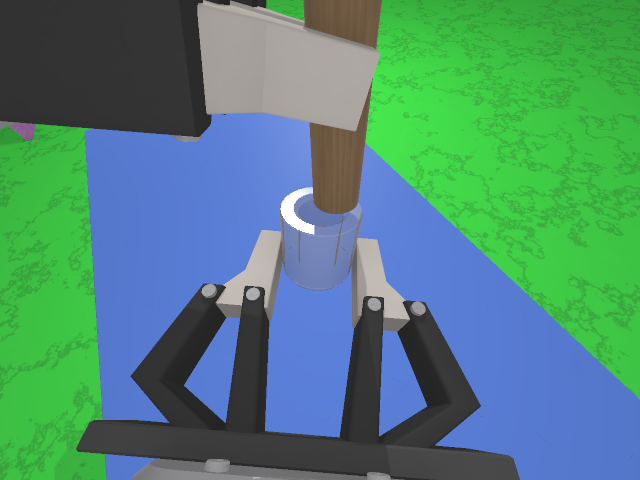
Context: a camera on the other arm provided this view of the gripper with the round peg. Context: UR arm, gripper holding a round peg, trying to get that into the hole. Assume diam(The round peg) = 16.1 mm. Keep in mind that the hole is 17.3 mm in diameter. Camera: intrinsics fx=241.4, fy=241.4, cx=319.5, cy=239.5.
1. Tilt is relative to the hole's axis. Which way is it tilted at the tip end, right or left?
right
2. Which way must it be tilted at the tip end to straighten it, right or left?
left
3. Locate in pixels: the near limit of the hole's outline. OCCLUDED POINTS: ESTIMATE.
[319, 222]
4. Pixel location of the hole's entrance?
[321, 208]
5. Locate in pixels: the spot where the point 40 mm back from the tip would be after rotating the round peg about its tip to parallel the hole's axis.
[352, 62]
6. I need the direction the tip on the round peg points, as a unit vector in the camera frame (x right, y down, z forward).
[0.02, 0.69, 0.73]
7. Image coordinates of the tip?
[335, 199]
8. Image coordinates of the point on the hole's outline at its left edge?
[298, 205]
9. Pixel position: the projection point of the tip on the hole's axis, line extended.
[322, 196]
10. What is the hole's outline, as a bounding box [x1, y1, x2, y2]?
[298, 195, 344, 222]
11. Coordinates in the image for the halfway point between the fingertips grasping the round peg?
[356, 78]
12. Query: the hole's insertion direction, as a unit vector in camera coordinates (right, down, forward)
[-0.06, 0.73, 0.69]
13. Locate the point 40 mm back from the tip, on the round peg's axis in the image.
[340, 63]
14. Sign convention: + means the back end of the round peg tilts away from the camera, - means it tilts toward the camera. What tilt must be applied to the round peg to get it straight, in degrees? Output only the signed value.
+4
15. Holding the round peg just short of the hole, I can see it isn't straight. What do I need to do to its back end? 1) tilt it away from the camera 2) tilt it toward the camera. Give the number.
1
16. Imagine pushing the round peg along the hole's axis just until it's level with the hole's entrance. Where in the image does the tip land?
[334, 210]
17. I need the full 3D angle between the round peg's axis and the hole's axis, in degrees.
6°
